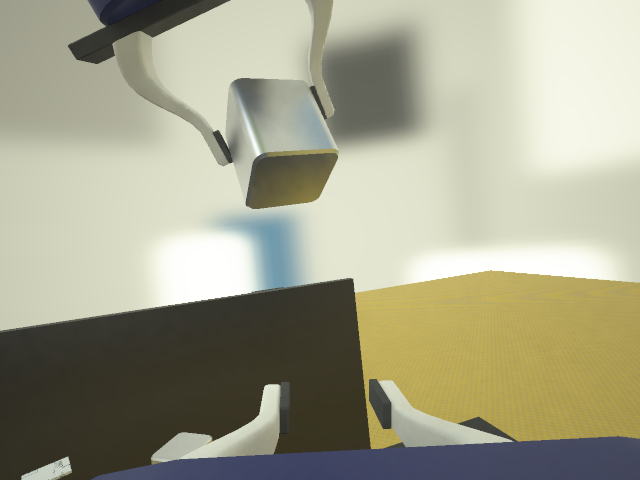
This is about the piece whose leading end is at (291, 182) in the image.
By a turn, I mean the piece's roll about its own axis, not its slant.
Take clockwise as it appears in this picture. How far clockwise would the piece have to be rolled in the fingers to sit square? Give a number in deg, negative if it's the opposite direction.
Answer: -29
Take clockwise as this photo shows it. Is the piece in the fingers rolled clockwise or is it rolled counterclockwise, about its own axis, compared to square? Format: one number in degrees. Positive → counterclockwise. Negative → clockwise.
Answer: -29
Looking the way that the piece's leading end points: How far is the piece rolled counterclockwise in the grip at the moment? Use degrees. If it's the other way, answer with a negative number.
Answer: 29
